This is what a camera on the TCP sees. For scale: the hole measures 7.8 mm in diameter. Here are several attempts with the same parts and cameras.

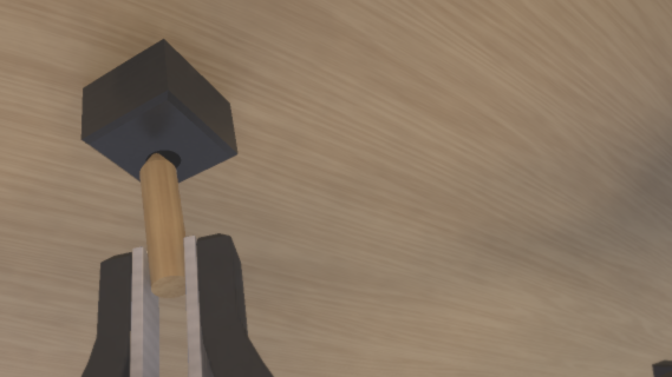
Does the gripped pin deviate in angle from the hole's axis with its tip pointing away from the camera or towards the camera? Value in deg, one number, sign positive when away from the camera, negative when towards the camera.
4
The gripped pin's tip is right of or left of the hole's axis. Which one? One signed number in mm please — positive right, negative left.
-1.5
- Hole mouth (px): (163, 161)

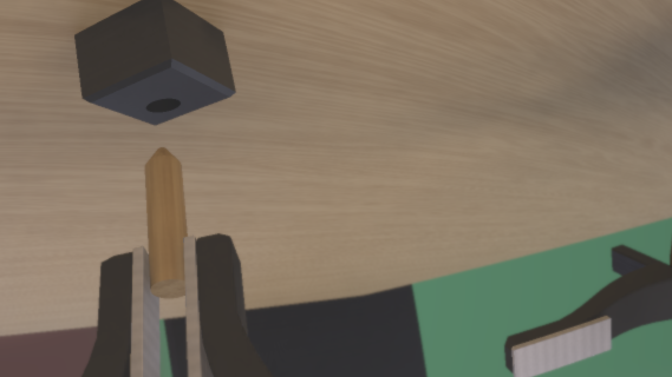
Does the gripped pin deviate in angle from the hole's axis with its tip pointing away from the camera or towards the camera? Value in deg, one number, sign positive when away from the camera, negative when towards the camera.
22
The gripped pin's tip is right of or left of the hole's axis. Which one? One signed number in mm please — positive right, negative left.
-1.8
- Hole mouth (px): (163, 105)
